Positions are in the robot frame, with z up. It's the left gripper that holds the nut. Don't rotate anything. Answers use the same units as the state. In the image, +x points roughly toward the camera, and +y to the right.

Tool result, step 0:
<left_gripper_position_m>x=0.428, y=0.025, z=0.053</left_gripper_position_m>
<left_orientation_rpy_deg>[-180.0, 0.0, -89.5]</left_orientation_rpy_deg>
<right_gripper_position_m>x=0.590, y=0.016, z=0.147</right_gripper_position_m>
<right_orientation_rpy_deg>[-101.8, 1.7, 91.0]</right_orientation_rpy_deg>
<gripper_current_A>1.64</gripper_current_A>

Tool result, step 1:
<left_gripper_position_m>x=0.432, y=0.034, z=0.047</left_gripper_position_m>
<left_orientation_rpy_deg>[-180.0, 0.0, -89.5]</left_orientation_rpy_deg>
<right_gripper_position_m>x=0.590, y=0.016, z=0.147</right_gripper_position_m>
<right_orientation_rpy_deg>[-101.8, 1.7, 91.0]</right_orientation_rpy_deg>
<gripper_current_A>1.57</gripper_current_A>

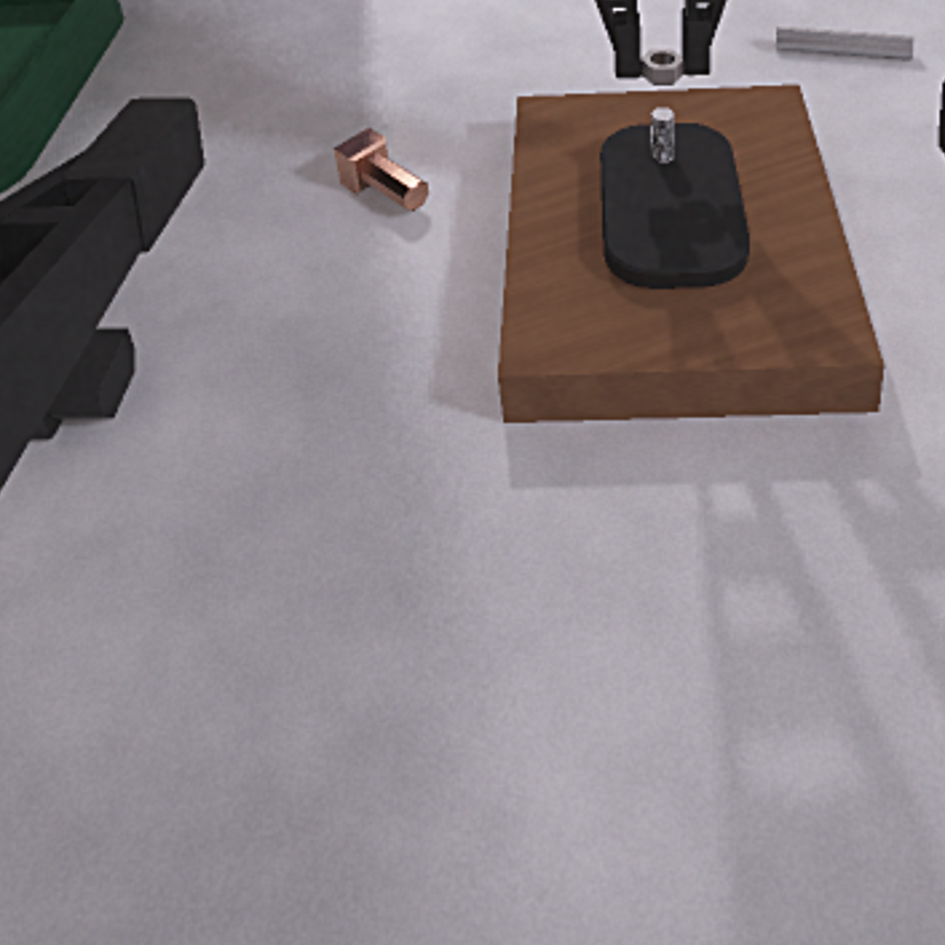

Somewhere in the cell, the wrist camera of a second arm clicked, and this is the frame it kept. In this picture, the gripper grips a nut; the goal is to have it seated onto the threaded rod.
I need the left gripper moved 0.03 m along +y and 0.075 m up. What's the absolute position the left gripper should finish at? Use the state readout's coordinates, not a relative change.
x=0.432, y=0.064, z=0.122
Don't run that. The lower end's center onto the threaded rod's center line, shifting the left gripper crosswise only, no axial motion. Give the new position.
x=0.434, y=0.034, z=0.047
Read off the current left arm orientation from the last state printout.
[-180.0, 0.0, -89.5]
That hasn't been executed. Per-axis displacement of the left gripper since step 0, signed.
x=0.004, y=0.009, z=-0.006
